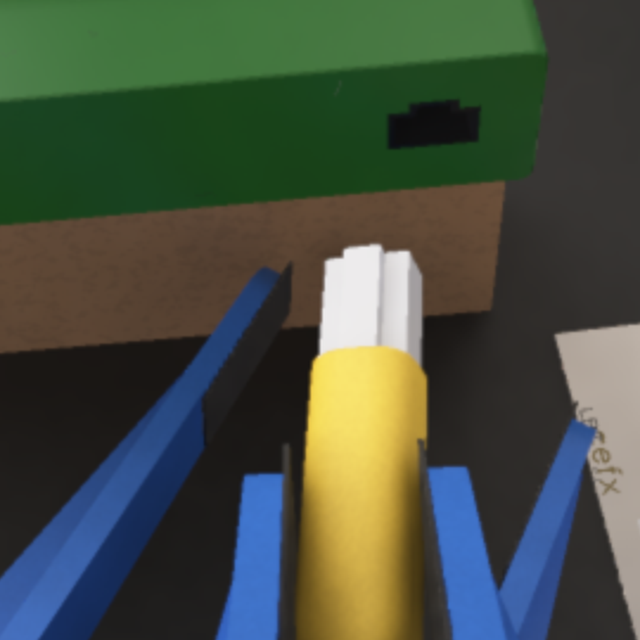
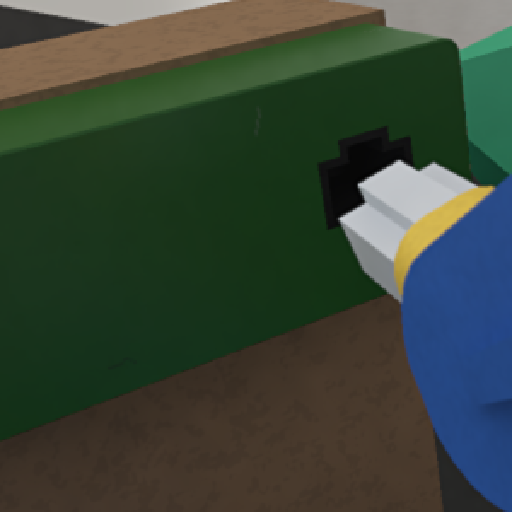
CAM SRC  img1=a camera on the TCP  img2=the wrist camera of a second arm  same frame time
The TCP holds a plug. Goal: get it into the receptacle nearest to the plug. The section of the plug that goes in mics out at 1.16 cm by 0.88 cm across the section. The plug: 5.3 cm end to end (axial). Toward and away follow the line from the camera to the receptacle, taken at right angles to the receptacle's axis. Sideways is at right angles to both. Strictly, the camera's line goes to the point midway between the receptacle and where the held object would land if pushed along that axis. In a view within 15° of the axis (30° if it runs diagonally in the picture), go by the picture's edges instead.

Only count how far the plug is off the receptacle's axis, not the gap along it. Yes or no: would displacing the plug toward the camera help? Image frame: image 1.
No
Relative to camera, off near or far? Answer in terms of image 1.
Near
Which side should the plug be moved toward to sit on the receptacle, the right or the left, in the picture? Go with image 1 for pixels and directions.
right
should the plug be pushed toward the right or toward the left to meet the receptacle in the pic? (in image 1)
toward the right
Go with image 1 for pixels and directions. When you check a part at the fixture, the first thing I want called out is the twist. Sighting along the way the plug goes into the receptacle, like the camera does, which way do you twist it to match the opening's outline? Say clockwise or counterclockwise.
clockwise
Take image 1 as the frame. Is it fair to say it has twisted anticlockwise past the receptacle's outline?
Yes
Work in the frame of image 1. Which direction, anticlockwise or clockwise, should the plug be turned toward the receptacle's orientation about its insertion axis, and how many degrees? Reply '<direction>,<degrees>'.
clockwise,17
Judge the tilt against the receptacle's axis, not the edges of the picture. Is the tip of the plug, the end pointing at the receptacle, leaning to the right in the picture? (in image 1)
Yes
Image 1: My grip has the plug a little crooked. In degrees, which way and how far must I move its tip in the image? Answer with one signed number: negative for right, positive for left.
9°
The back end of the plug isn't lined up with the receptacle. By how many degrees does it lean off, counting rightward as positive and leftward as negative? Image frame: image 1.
-9°
